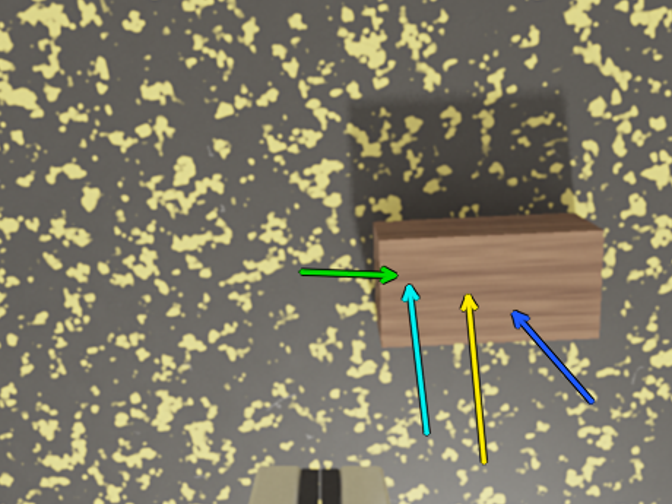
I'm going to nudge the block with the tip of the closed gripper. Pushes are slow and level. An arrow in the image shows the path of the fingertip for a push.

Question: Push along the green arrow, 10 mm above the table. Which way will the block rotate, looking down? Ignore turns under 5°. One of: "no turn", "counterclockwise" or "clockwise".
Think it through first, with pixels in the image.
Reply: The push goes from [301, 271] to [394, 275].
In the image, it goes mostly right.
The center of mass is at [482, 277].
The push's line passes through the center of mass.
Pushing right, through the center of mass, slides it with almost no turn.
Answer: no turn
